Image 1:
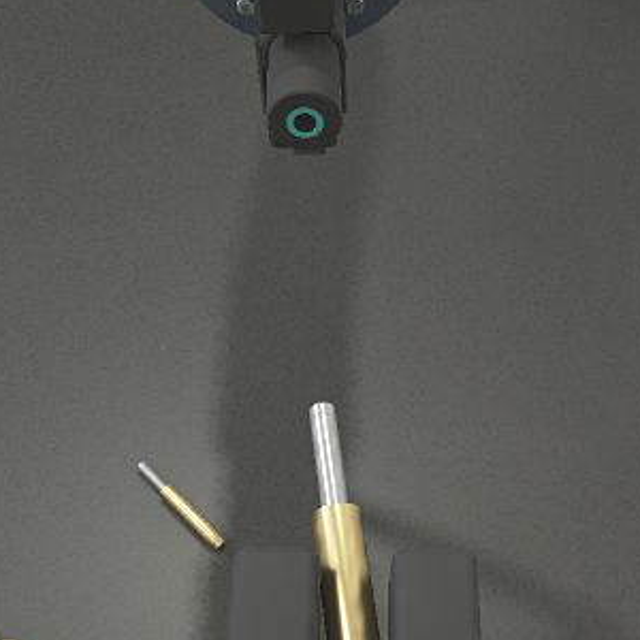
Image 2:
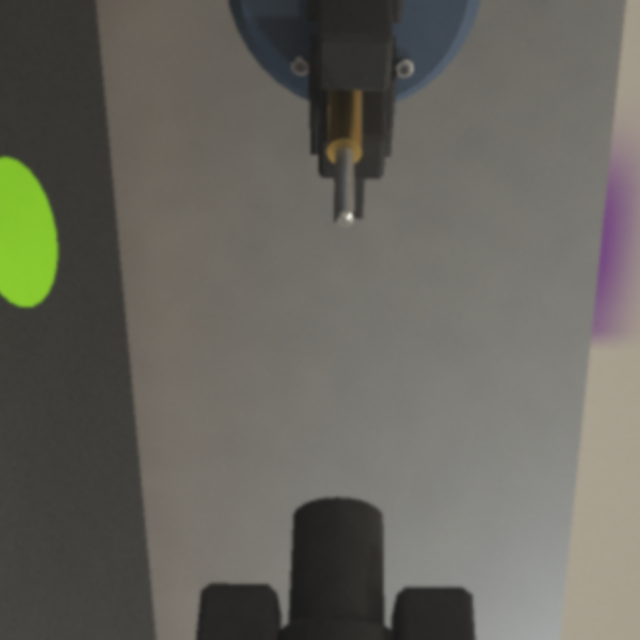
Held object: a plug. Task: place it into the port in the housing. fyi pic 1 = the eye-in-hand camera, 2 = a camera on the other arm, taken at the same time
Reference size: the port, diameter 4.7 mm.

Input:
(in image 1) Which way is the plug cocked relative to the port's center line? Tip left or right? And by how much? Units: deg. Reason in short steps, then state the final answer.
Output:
Tip at (321, 406)
30 mm back along its center line: (347, 593)
If it were straight, that would be at (326, 595)
The difference has a component of 21.2 px right
At about 7.25 px/mm, that's 21.2 / 7.25 = 2.9 mm
Its rear end leans asin(2.9 / 30) = 6° that way, so its tip points left
So: 6° left

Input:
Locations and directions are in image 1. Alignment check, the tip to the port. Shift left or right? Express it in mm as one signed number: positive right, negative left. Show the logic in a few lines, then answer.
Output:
Tip at (321, 406), port at (305, 122)
Gap along the axis ≈ 63.2 mm
Pushed straight in, it lands at (314, 122)
Its miss has a component of 9.2 px right
Scale that way ≈ 5.16 px/mm
Offset = 9.2 / 5.16 = 1.8 mm
So: -1.8

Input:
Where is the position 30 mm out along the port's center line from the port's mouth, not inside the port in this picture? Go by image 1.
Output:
(307, 242)

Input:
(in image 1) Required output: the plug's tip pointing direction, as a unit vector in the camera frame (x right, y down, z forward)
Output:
[-0.15, -0.87, 0.47]

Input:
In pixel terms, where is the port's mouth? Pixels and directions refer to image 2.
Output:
(338, 515)

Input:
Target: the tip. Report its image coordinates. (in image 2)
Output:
(343, 221)

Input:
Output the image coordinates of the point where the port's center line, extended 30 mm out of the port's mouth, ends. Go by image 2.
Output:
(340, 363)

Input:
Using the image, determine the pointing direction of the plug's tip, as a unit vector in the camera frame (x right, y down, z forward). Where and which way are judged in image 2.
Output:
[-0.01, 0.93, -0.36]

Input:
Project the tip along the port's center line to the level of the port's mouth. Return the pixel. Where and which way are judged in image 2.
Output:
(338, 511)
